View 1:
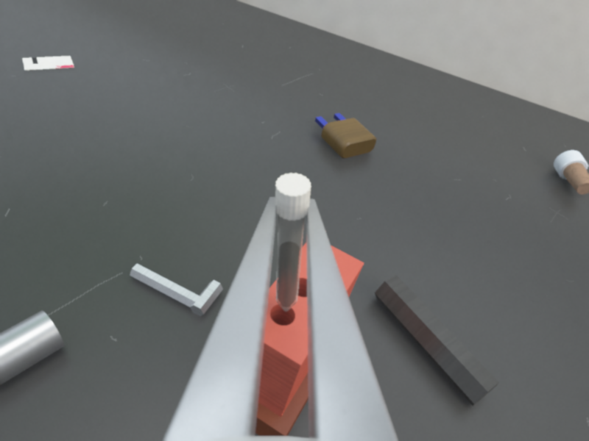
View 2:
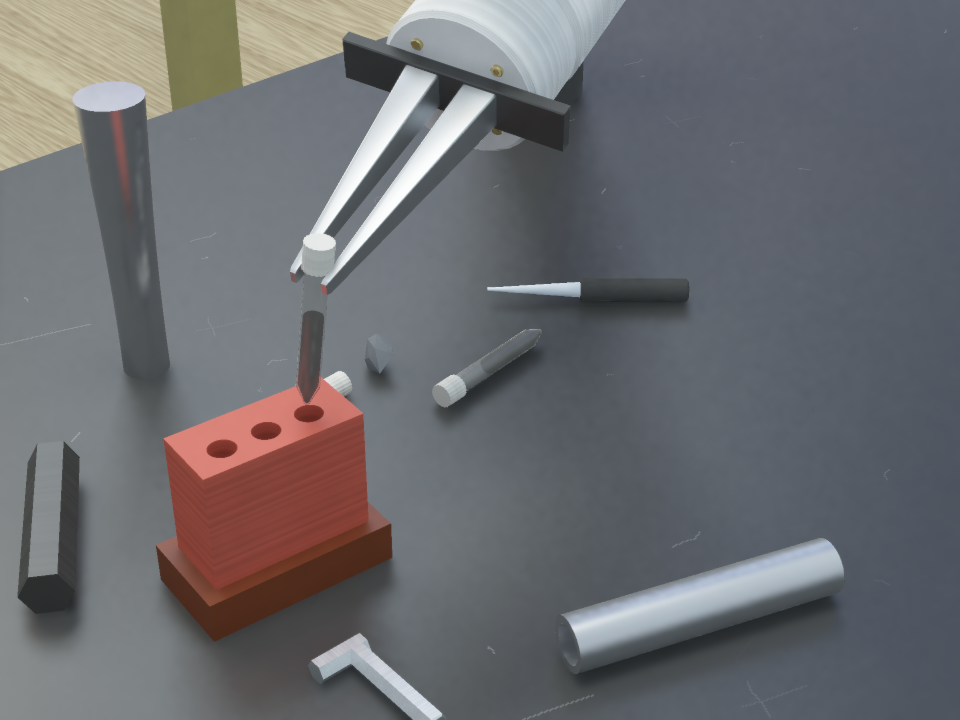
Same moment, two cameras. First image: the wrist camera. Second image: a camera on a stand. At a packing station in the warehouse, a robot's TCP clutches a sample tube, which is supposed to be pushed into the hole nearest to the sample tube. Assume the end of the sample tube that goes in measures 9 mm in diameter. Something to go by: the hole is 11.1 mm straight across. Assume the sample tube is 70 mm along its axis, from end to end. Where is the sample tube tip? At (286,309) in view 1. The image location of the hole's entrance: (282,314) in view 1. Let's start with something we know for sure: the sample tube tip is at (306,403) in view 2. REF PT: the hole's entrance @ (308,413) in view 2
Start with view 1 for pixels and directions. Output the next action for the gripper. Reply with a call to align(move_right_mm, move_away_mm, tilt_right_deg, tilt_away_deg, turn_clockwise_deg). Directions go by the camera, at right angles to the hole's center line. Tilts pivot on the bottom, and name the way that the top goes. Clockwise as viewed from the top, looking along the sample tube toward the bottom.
align(-0.7, -0.1, 7, 3, 0)
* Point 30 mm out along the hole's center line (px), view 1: (294,271)
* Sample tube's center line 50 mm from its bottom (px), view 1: (290,228)
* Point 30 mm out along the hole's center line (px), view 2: (303,345)
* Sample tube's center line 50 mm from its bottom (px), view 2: (315,290)
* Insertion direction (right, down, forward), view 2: [0.00, 0.83, 0.56]
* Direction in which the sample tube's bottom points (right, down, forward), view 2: [-0.13, 0.80, 0.59]
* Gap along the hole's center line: 4.5 mm
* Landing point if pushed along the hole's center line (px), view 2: (307,412)
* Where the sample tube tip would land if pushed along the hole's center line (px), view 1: (284,314)
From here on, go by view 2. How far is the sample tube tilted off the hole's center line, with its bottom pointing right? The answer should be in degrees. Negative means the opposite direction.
-7
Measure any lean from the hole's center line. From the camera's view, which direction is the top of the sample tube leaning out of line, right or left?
Right
